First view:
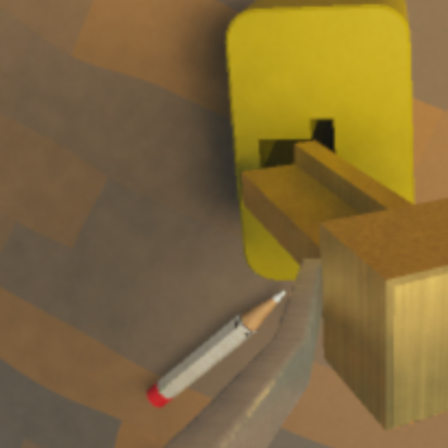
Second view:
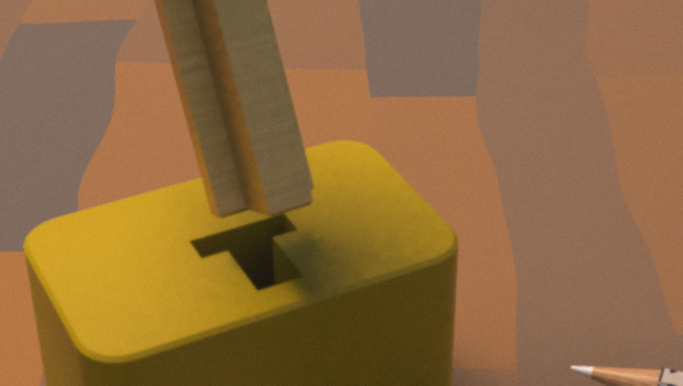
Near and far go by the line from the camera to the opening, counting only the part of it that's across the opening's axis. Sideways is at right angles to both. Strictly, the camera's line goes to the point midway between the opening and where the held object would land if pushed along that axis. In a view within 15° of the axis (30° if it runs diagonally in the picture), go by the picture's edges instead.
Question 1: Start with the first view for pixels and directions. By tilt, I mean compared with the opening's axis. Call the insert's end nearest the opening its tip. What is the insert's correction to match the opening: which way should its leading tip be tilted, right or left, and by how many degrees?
Right, 24.8 degrees
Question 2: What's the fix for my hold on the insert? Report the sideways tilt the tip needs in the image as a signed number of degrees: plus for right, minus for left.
24.8°
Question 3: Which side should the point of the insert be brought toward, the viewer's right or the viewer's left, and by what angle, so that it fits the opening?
The viewer's right, 24.8°
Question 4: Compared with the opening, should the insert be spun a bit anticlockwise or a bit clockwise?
anticlockwise
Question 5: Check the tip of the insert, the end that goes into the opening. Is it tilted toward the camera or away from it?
Away from it
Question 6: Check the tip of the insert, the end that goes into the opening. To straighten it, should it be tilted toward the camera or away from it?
Toward the camera
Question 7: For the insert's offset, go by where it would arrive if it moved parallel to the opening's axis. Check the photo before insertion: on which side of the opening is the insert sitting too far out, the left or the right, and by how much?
The left, 3 mm
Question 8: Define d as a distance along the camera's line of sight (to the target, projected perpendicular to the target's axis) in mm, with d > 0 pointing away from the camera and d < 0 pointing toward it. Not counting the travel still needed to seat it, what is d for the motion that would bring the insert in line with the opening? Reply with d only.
-4
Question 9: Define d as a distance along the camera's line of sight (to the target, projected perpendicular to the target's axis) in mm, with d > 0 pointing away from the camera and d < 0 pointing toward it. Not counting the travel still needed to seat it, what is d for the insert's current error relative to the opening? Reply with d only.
4
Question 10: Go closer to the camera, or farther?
Closer.
